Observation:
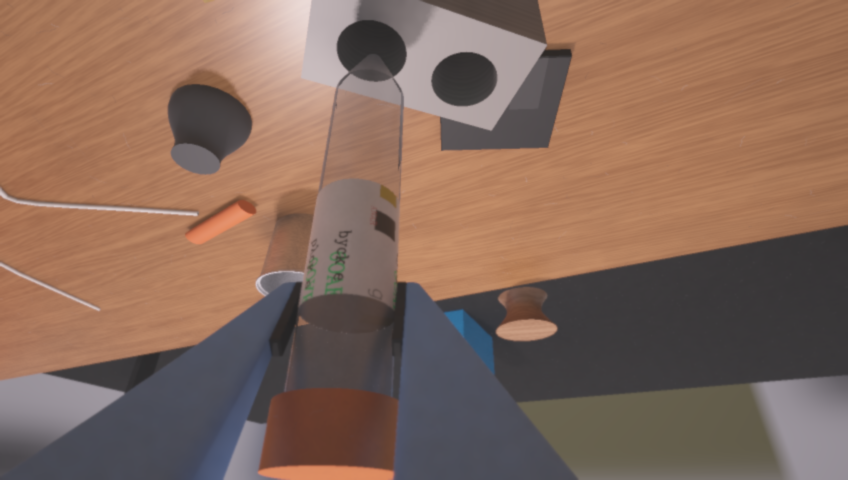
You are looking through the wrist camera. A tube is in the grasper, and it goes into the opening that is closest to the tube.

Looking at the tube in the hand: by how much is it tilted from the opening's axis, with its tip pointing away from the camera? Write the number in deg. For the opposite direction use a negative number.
2

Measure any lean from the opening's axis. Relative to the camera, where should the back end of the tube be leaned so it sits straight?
Away from the camera

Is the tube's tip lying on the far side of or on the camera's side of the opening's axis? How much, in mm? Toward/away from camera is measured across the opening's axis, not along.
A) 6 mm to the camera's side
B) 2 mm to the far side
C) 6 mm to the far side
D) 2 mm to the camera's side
B

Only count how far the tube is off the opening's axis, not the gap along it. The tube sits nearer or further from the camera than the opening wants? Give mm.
Further, 2 mm.

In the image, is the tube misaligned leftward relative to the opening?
No

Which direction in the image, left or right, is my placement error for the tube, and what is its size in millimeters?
Right, 1 mm

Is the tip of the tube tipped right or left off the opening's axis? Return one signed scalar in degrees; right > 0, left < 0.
0

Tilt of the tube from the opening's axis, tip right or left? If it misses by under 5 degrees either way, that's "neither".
neither

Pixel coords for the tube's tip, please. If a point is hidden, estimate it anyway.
[373, 60]

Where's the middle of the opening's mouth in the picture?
[371, 52]

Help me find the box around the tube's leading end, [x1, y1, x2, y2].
[365, 53, 381, 67]

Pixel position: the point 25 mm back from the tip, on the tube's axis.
[368, 109]

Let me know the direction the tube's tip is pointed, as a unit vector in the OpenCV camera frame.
[0.00, -0.83, 0.55]

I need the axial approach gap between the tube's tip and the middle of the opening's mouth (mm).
2

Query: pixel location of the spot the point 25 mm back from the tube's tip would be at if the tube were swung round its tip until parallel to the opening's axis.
[367, 111]

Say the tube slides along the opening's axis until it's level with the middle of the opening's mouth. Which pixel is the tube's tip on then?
[374, 57]
